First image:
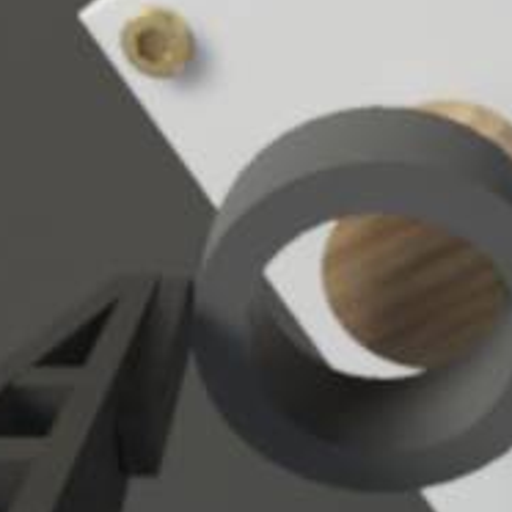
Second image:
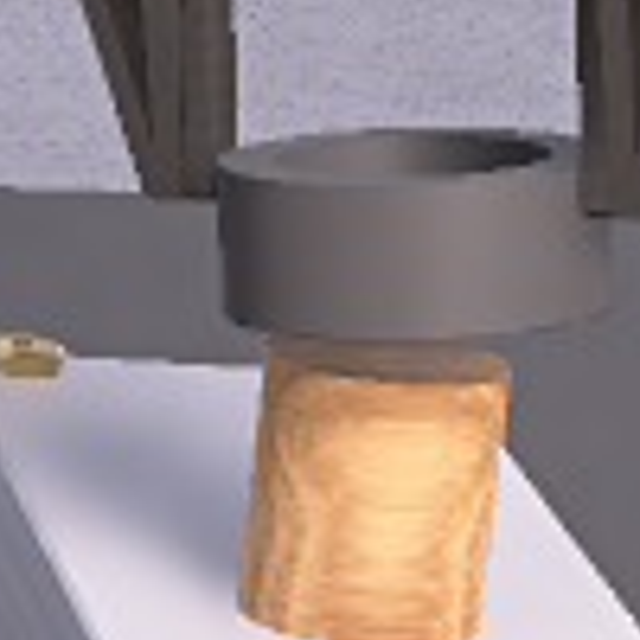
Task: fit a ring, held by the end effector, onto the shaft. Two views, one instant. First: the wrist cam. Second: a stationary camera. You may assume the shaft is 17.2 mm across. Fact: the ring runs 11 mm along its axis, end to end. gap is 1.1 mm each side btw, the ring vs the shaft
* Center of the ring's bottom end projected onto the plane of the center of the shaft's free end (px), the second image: [408, 370]
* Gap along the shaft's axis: 0.004 m
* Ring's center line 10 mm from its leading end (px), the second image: [412, 166]
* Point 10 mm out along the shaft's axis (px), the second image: [405, 216]
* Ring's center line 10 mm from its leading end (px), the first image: [382, 334]
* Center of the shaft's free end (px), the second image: [388, 355]
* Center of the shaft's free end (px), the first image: [424, 280]

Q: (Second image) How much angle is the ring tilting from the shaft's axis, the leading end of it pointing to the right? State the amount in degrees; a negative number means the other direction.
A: 8

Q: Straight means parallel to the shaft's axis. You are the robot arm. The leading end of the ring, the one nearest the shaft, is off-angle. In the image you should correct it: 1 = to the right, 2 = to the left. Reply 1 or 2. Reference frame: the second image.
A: 2

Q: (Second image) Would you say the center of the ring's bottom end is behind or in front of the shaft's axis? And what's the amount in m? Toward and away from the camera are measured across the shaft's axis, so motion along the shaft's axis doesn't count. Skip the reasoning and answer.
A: In front, 0.004 m

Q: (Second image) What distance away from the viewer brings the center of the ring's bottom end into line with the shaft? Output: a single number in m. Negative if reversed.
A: 0.004
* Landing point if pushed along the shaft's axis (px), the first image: [391, 245]
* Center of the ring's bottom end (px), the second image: [415, 309]
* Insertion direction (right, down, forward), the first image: [0.14, -0.51, 0.85]

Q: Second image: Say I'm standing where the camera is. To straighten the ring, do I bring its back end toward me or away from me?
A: Toward

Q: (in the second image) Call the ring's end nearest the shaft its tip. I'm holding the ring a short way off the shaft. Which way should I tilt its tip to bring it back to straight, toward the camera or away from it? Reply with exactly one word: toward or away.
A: away
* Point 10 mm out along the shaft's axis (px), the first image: [407, 341]
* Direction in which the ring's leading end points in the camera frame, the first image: [-0.01, -0.52, 0.85]
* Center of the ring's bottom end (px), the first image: [383, 270]

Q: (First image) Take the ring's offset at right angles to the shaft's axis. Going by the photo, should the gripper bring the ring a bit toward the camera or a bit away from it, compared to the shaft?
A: A bit away from the camera, 2 mm.
